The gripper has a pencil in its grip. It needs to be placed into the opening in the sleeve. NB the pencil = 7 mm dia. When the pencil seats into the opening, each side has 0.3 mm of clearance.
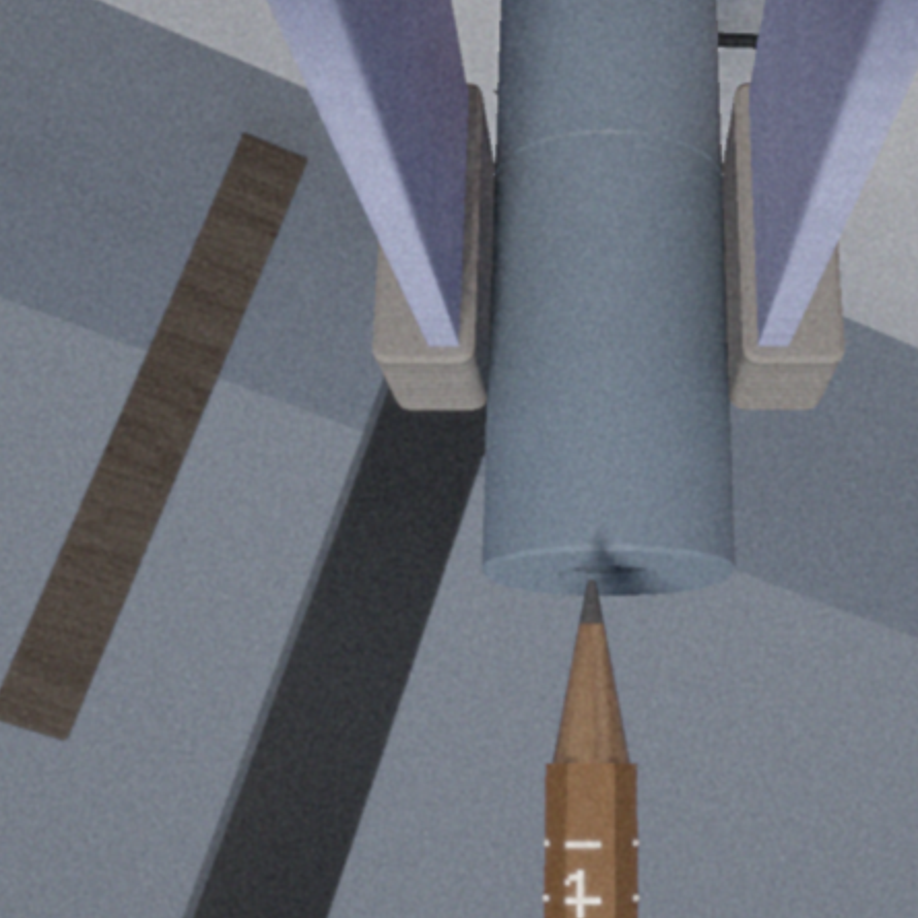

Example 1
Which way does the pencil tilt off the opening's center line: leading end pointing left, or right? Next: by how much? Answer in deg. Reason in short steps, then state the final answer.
Leading end at [591, 580]
20 mm back along its center line: [591, 850]
If it were straight, that would be at [590, 851]
The difference has a component of 0.7 px right
At about 13.43 px/mm, that's 0.7 / 13.43 = 0.1 mm
Its tail end leans asin(0.1 / 20) = 0° that way
Answer: 0°

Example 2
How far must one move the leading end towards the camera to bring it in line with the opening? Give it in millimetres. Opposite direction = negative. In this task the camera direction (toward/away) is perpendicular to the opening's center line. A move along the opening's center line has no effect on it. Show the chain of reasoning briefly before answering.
Leading end at [591, 580], opening at [608, 575]
Gap along the axis ≈ 3.6 mm
Pushed straight in, it lands at [591, 535]
Its miss has a component of 39.3 px towards the camera
Scale that way ≈ 2.31 px/mm
Offset = 39.3 / 2.31 = 17.0 mm
Answer: -17.0

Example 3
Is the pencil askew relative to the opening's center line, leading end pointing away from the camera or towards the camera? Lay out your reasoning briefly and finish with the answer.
If it were straight, the pencil would be seen about 80° from end-on
It's seen about 83° from end-on
Its tail end leans 83 - 80 = 3° away from the camera, so its leading end points towards the camera
Answer: towards

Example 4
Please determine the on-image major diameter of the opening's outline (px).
84

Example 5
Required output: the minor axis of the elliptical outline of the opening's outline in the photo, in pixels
16

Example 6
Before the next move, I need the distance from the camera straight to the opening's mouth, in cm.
13.1 cm
